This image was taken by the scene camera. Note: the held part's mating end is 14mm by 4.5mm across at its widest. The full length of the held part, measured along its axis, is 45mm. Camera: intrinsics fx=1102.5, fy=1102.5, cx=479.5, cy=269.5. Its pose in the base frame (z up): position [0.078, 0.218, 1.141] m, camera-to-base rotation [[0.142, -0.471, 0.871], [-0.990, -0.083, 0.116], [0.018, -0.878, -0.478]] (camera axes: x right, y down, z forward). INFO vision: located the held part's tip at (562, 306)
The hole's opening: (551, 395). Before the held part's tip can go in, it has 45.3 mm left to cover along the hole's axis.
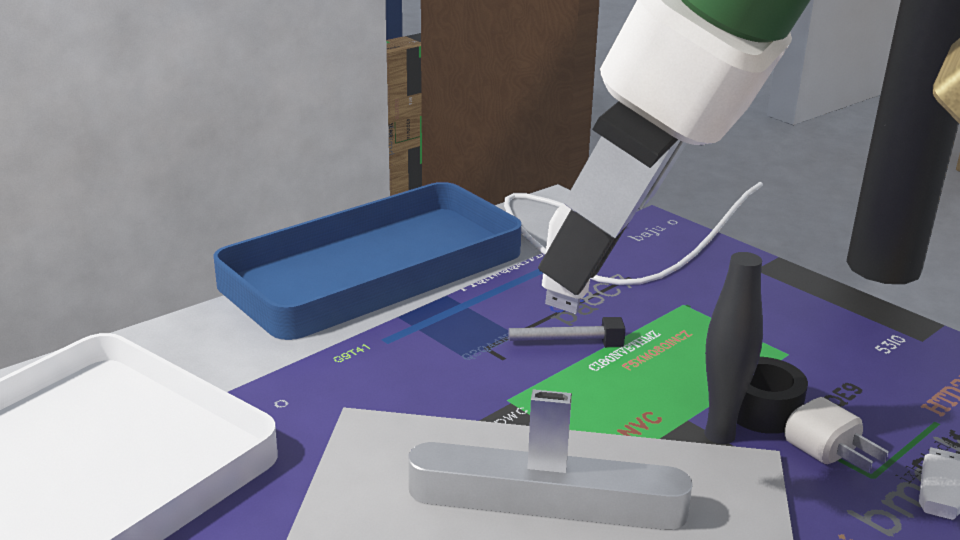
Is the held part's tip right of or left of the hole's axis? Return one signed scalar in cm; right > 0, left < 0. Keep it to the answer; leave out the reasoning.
+0.24

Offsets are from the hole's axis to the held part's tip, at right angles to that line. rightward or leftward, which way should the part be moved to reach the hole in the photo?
leftward

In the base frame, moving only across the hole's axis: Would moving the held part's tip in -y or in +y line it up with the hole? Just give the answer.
+y

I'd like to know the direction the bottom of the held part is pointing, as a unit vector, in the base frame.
[0.04, 0.06, -1.00]

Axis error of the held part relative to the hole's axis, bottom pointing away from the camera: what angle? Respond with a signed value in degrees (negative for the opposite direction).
+3

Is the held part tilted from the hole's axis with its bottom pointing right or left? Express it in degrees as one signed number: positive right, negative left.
-3

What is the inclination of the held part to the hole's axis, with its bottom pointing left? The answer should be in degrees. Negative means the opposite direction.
+3

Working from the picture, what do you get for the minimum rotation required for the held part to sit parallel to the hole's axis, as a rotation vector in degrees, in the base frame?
[-3, 2, 0]

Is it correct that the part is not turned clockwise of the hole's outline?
No

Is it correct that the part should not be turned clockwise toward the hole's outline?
Yes

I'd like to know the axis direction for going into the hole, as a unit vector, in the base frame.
[0.00, 0.00, -1.00]
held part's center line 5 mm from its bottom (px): (563, 296)
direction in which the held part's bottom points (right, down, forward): [-0.07, 0.85, 0.52]
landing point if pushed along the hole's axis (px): (557, 396)
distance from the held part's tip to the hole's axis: 0.24 cm
